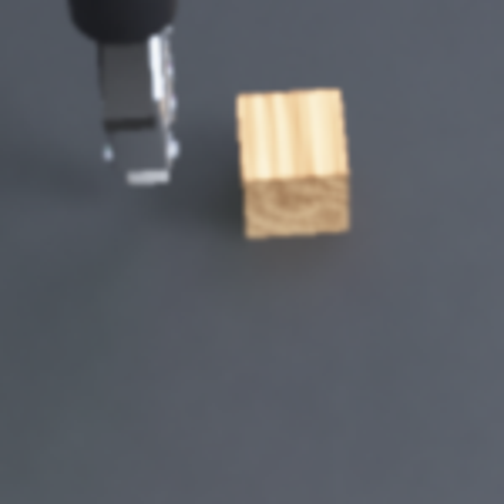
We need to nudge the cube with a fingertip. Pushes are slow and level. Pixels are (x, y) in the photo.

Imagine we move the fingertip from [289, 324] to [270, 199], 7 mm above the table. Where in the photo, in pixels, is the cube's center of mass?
[292, 164]

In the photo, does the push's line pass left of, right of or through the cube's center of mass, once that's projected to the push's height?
Left of it

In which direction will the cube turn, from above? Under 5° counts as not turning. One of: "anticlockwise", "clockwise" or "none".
clockwise
